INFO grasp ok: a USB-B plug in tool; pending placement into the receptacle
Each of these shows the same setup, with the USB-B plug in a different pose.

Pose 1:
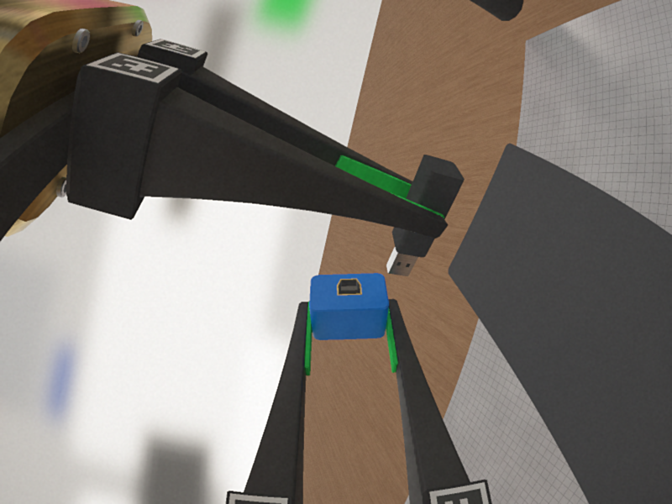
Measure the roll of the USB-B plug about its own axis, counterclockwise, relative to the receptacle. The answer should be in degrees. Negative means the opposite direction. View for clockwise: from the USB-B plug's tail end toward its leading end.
0

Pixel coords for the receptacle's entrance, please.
(349, 286)

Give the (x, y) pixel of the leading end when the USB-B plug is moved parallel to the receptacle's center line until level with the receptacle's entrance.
(394, 285)

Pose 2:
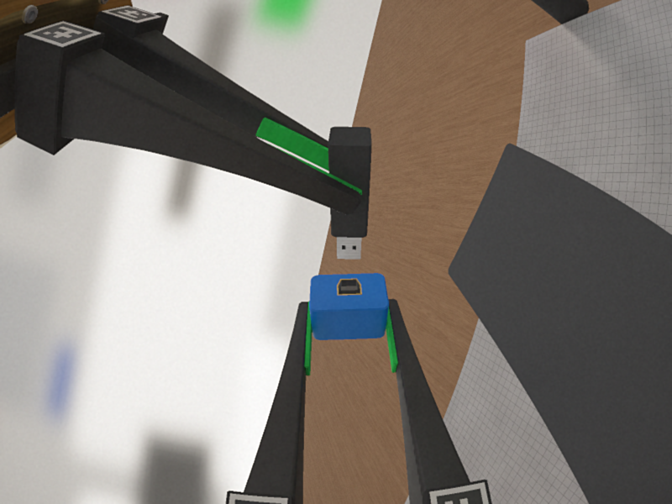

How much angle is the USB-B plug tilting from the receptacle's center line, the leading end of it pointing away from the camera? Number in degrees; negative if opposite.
+4

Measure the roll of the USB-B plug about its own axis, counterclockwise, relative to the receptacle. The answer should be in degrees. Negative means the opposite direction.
-4

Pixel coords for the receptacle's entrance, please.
(349, 286)

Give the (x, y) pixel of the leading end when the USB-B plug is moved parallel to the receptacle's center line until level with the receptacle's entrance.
(349, 289)

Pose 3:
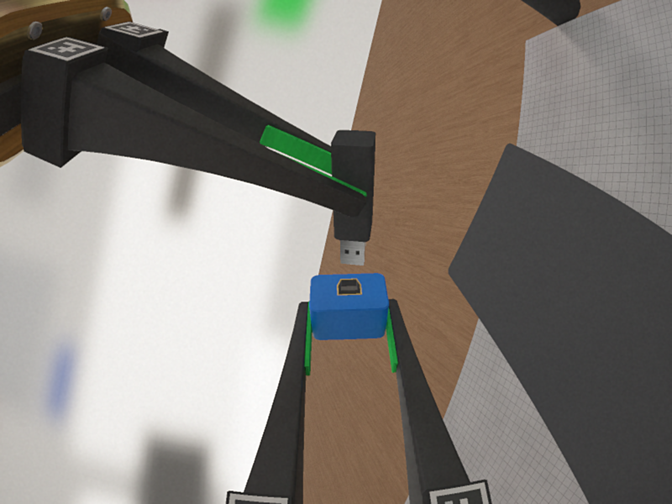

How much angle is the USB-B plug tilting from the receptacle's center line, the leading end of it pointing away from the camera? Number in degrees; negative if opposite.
0

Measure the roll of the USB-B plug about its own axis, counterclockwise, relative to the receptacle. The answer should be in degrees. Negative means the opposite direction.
-11

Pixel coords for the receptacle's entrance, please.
(349, 286)

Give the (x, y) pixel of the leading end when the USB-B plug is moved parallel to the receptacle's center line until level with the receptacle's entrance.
(353, 292)
